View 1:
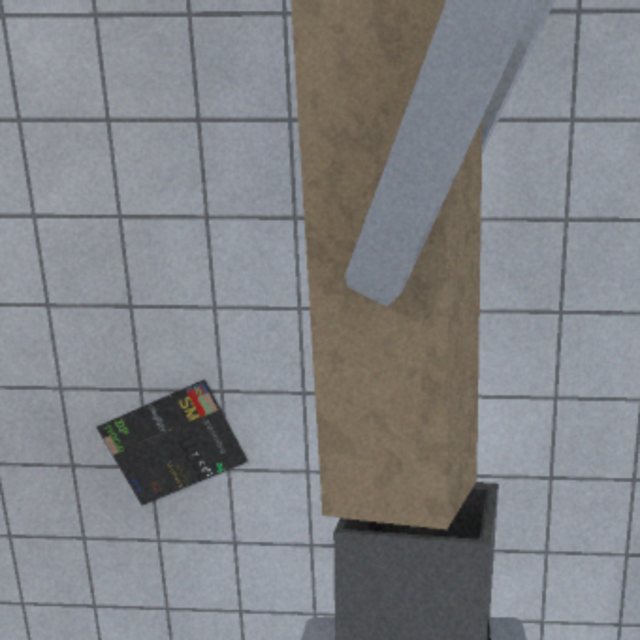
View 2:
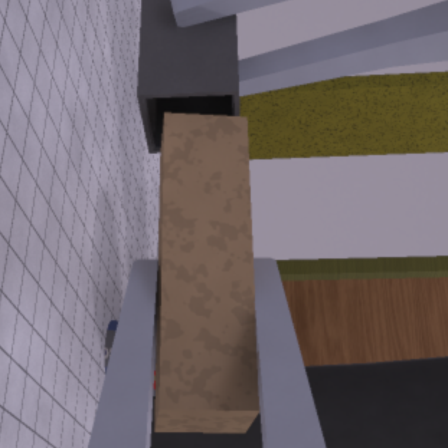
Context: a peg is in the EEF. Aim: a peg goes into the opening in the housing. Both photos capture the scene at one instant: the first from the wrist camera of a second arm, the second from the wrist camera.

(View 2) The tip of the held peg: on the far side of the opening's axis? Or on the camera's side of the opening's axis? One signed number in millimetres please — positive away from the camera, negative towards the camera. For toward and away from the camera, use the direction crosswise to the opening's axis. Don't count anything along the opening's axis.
2.6
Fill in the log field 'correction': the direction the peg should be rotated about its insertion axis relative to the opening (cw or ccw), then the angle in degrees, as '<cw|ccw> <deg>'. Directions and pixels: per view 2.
ccw 9
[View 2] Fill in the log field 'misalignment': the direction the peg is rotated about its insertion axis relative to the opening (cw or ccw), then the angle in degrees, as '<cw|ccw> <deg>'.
cw 9
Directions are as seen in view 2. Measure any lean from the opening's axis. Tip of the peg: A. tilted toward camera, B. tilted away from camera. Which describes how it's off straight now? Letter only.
A
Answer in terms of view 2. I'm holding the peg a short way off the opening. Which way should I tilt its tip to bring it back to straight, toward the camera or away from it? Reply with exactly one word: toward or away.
away
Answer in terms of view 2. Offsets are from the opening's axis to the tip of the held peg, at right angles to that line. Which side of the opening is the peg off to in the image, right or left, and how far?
Right, 2.6 mm
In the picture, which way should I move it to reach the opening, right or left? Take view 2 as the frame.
left
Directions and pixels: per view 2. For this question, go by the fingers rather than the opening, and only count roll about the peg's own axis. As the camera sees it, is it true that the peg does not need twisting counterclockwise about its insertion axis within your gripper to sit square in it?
No
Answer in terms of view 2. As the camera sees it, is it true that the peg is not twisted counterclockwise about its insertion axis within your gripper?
Yes
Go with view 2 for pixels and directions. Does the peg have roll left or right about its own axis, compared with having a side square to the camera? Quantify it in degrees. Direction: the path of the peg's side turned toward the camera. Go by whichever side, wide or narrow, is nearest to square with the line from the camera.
right, 6°
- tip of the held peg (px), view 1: (402, 497)
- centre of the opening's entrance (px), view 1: (420, 506)
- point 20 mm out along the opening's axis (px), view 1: (424, 389)
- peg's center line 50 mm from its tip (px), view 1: (395, 168)
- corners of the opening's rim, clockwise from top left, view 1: (369, 478), (487, 486), (479, 537), (347, 527)
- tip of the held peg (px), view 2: (201, 137)
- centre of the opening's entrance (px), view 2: (191, 124)
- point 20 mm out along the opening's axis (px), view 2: (191, 191)
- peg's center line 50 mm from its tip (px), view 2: (203, 325)
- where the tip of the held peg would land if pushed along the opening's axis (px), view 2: (201, 130)
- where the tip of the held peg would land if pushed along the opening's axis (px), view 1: (402, 511)
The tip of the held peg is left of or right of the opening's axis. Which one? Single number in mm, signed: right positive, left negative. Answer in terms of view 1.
-3.0
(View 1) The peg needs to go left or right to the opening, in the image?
Right
